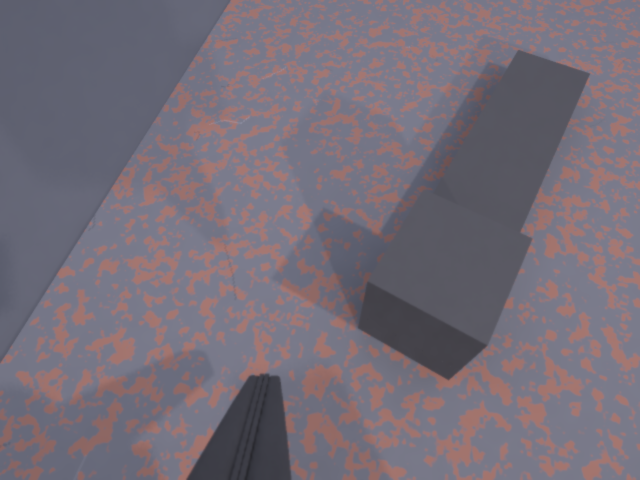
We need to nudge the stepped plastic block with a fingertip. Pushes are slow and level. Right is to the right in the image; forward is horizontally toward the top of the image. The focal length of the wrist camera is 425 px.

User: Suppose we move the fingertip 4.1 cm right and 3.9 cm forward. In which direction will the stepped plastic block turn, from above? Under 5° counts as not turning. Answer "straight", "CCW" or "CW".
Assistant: straight

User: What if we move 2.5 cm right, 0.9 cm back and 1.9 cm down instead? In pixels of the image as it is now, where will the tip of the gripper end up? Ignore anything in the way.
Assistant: [361, 433]

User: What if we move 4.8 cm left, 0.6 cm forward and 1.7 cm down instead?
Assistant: [112, 377]

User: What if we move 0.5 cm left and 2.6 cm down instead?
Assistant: [259, 404]

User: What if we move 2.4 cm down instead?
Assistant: [274, 402]

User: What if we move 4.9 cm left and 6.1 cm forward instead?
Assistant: [130, 194]

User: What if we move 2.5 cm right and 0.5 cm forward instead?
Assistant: [362, 368]
